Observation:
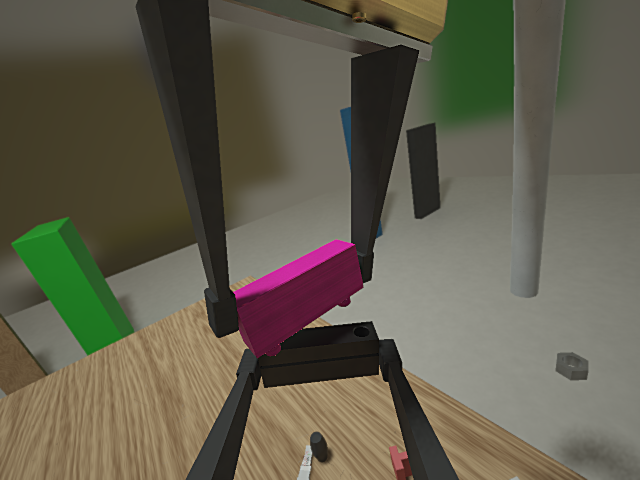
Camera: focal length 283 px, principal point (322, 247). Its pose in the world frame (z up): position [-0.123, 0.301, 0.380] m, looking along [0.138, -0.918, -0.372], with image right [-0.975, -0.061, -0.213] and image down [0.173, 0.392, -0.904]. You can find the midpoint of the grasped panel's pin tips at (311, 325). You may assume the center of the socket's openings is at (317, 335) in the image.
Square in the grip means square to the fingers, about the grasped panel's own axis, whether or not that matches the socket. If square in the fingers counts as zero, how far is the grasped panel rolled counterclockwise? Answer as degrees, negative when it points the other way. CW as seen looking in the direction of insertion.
-1
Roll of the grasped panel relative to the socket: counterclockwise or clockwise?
counterclockwise
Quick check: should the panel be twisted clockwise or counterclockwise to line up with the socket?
clockwise
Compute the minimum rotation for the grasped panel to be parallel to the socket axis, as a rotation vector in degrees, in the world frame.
[2, -9, 0]
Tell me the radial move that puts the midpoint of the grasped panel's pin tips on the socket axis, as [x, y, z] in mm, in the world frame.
[-2.8, 2.6, -0.4]
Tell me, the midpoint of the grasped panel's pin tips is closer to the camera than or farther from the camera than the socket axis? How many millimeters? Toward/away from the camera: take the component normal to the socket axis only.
farther, 3.0 mm
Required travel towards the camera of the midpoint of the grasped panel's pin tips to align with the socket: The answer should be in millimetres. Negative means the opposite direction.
3.0
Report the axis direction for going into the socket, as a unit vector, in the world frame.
[0.14, 0.01, -0.99]
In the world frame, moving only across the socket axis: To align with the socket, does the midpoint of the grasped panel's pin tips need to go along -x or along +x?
-x
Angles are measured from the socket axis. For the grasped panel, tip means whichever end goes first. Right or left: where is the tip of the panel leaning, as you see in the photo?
right
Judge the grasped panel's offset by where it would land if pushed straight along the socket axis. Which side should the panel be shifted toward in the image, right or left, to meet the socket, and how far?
Right, 2.4 mm
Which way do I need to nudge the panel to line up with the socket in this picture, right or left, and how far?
Right, 2.4 mm
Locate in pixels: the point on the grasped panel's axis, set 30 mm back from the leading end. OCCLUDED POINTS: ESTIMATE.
(295, 273)
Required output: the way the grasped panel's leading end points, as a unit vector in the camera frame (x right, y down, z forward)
[0.22, 0.90, 0.38]
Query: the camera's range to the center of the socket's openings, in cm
14.5 cm
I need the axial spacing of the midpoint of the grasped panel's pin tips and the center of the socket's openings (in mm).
4.3 mm
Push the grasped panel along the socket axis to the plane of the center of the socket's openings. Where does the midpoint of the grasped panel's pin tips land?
(312, 332)
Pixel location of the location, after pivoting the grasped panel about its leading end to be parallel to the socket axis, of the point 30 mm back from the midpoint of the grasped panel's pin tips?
(305, 271)
